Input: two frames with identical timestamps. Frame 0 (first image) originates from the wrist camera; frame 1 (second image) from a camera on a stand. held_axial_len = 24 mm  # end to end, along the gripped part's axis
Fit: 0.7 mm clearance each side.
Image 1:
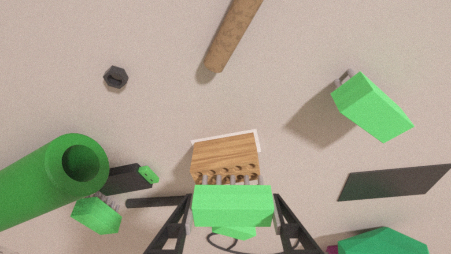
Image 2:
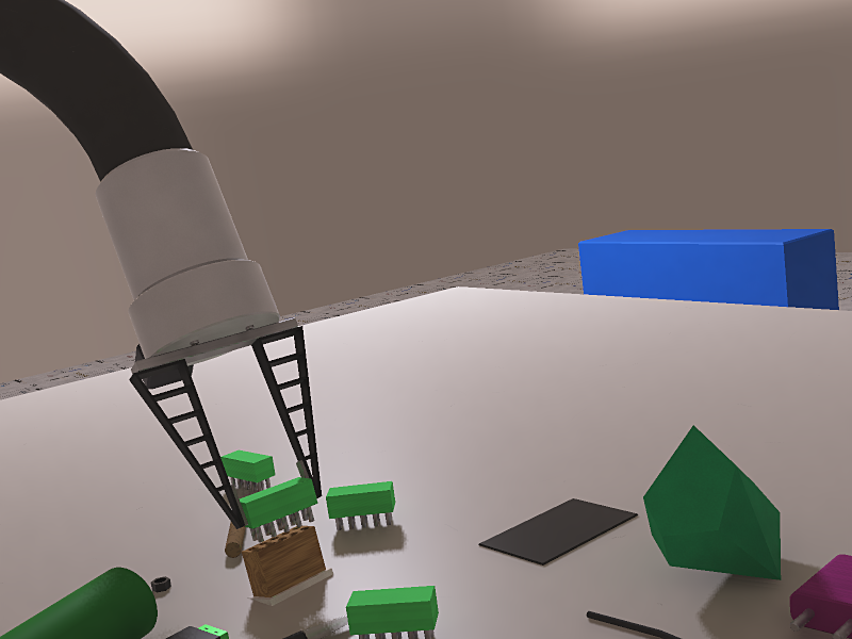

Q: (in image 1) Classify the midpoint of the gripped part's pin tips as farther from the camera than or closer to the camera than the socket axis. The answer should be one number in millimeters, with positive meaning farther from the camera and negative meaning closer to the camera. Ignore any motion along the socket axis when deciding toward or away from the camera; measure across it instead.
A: 1.1
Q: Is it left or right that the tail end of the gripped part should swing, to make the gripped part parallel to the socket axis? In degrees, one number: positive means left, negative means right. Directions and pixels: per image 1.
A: 0
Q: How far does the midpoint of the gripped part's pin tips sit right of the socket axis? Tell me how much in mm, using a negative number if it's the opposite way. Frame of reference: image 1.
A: 4.0
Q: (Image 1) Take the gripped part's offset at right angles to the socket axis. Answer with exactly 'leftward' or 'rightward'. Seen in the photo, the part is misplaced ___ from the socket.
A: rightward
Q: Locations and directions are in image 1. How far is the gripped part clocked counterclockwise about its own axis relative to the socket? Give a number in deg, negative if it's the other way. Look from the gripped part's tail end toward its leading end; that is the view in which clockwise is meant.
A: -13
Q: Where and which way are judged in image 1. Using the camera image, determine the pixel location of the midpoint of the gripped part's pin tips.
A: x=232, y=181
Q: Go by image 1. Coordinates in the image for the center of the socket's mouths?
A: x=225, y=175
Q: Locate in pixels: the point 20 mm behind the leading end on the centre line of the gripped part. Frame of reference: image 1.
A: x=232, y=211
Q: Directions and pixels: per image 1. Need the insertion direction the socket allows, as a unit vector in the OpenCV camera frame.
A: [0.00, -0.61, 0.79]
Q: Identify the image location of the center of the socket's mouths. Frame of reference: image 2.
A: x=278, y=538
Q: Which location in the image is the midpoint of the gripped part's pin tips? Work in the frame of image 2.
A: x=284, y=530
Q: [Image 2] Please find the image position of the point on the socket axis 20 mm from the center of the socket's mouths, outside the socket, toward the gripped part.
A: x=269, y=504
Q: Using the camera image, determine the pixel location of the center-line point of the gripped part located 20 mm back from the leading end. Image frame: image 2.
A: x=274, y=496
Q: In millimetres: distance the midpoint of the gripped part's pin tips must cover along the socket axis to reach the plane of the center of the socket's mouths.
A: 3.4 mm
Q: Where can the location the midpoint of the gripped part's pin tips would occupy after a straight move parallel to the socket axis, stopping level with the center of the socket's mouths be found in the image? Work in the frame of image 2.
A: x=285, y=536
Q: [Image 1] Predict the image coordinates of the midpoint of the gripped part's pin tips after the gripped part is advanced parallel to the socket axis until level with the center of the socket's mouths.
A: x=232, y=176
